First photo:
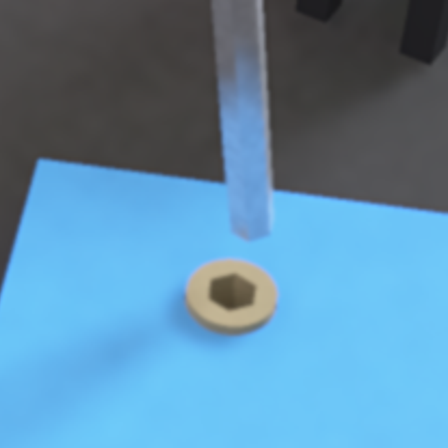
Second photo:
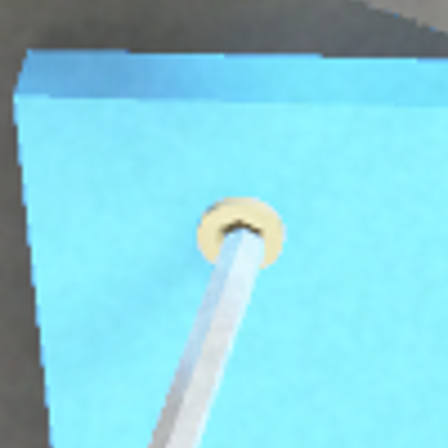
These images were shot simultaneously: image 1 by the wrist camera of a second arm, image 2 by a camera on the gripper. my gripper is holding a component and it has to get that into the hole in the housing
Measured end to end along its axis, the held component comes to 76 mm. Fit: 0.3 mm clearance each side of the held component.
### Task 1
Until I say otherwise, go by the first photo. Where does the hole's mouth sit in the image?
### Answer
x=232, y=292

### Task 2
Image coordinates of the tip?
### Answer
x=252, y=228

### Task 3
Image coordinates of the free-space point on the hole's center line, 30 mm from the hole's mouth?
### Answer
x=266, y=14

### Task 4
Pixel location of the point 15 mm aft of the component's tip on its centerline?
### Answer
x=243, y=91

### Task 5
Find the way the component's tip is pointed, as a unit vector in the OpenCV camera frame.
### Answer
[0.14, 0.64, 0.75]

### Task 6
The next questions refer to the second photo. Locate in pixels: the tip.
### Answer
x=245, y=244

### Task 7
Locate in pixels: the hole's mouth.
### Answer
x=240, y=239

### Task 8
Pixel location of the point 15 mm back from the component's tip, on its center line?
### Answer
x=204, y=358

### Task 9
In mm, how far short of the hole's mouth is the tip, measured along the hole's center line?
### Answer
4.8 mm

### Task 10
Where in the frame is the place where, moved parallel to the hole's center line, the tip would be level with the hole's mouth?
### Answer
x=249, y=211

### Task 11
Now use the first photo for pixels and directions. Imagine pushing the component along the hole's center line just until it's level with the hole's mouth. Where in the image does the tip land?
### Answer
x=247, y=266

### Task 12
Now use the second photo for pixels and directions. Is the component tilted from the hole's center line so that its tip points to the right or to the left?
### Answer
right

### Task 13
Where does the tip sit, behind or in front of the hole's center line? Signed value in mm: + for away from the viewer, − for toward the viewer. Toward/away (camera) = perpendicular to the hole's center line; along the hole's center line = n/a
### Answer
-3.3
